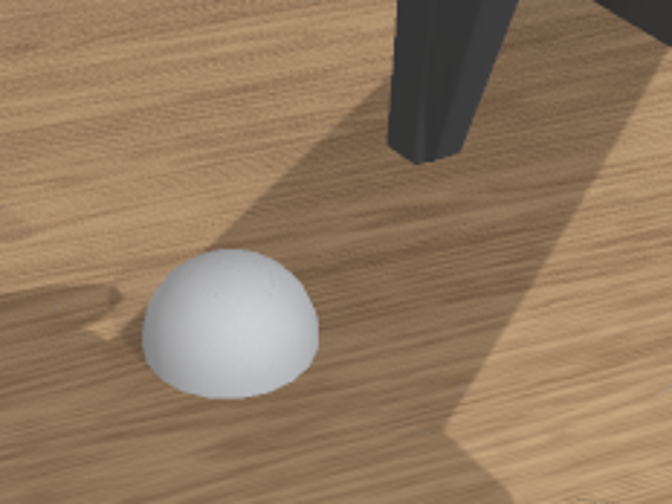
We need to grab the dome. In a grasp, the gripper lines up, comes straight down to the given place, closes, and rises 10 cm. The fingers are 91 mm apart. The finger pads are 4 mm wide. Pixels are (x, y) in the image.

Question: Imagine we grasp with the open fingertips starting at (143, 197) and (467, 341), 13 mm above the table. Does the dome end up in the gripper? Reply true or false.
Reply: false
